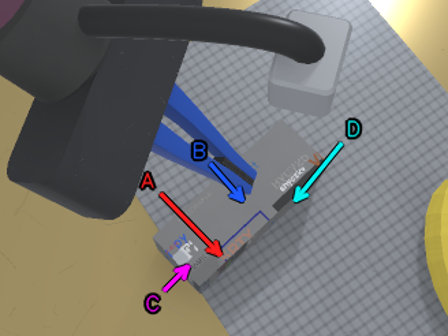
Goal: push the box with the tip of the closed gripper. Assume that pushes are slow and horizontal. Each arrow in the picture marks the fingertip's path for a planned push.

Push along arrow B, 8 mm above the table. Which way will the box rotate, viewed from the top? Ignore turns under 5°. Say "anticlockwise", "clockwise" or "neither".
clockwise
